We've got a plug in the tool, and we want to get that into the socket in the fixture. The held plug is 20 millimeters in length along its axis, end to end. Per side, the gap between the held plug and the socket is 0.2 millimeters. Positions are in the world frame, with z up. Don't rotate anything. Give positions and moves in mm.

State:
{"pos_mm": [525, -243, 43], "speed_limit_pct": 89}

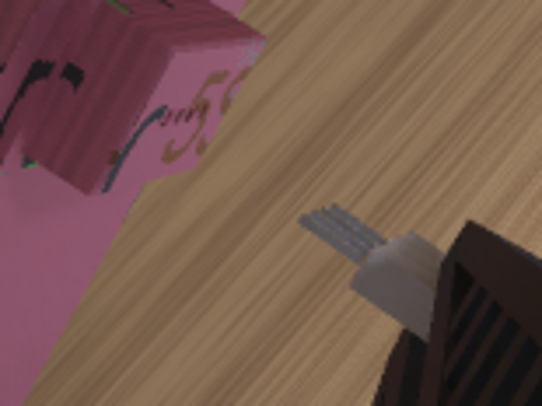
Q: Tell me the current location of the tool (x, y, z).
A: [525, -243, 43]

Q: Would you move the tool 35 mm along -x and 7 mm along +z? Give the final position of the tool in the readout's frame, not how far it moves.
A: [490, -243, 50]
